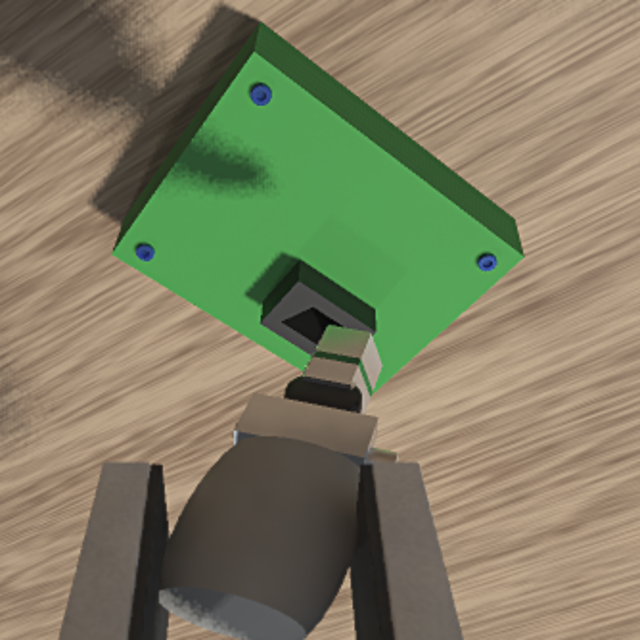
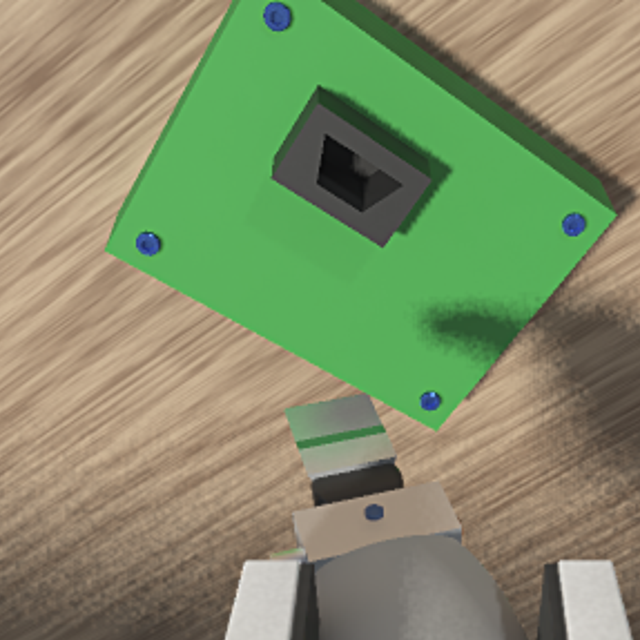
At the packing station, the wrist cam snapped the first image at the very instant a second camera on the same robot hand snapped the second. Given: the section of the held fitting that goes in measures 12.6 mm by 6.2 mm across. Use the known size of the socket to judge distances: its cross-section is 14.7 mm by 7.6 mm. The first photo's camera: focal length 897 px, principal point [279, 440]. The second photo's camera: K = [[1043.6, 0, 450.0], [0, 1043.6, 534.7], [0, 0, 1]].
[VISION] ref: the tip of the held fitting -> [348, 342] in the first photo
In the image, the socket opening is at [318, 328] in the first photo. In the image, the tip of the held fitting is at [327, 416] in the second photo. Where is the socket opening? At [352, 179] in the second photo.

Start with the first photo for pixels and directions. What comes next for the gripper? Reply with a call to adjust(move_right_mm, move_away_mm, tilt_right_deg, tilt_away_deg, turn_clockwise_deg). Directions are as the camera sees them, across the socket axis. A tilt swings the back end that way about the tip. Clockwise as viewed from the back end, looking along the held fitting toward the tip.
adjust(-6.1, 22.1, 14, 3, 36)
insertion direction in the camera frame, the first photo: [0.06, -0.69, 0.72]
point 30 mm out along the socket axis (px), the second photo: [356, 265]
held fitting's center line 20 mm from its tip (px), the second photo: [362, 503]
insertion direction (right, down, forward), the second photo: [-0.09, -0.65, 0.75]
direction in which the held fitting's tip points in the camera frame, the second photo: [-0.32, -0.66, 0.68]
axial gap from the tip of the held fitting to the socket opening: 33.5 mm
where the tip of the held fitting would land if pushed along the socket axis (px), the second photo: [326, 306]
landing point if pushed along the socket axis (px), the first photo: [349, 239]
